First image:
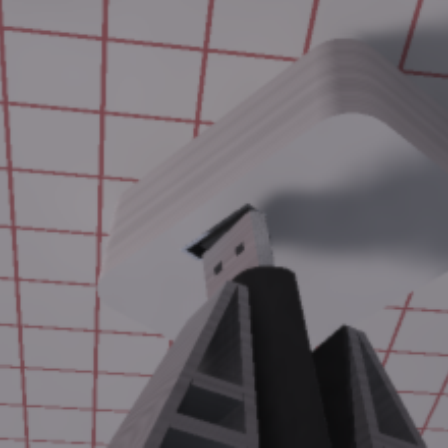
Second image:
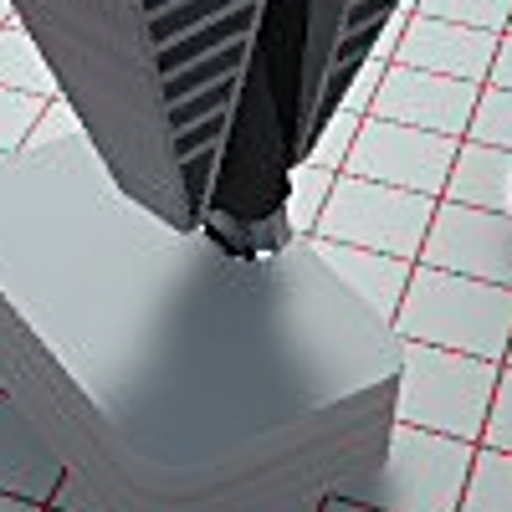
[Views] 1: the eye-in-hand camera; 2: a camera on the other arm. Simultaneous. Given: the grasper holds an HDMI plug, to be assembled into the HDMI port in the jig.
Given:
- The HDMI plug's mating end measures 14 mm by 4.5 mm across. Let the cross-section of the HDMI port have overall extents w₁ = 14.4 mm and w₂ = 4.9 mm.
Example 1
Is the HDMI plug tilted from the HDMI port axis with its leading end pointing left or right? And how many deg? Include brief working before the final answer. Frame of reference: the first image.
Leading end at (237, 233)
20 mm back along its center line: (258, 370)
If it were straight, that would be at (229, 360)
The difference has a component of 30.5 px right
At about 7.41 px/mm, that's 30.5 / 7.41 = 4.1 mm
Its back end leans asin(4.1 / 20) = 12° that way, so its leading end points left
Answer: Left, 12 deg
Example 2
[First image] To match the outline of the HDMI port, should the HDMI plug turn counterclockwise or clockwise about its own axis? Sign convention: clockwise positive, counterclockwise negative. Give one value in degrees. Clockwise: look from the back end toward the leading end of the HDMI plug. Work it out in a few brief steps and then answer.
Across its leading end, its midline runs from (224, 232) to (249, 235)
Matched to the HDMI port, that would run from (226, 230) to (247, 236)
So it's rolled about 12° counterclockwise
Answer: 12
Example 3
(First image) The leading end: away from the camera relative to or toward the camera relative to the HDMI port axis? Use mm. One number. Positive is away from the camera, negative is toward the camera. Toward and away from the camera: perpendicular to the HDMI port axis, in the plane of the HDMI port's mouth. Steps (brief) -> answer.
The first image: leading end at (237, 233), HDMI port at (227, 236)
The second image: leading end at (243, 228), HDMI port at (222, 226)
Let g be the gap along the axis, d the offset away from the first image's camera, and s the offset to the right in the first image
s ≈ 1.5 mm
In the first image it looks -0.4 mm out along the axis: 0.79 g + 0.61 d = -0.4
In the second image it looks 2.8 mm across the axis (right is positive): -0.98 d - 0.2 s = 2.8
Solving: g = 1.9 mm, d = -3.2 mm
Answer: -3.2
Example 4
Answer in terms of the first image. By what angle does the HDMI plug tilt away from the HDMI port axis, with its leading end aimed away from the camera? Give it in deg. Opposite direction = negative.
-11
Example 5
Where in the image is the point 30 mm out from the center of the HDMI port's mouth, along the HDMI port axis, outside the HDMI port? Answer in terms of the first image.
(212, 436)
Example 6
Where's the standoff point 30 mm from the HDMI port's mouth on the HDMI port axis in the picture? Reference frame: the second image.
(237, 47)
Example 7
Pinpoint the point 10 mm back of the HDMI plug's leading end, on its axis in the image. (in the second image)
(230, 178)
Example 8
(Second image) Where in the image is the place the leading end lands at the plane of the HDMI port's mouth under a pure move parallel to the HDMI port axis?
(242, 238)
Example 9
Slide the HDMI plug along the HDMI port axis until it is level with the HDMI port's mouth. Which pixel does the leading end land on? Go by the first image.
(237, 223)
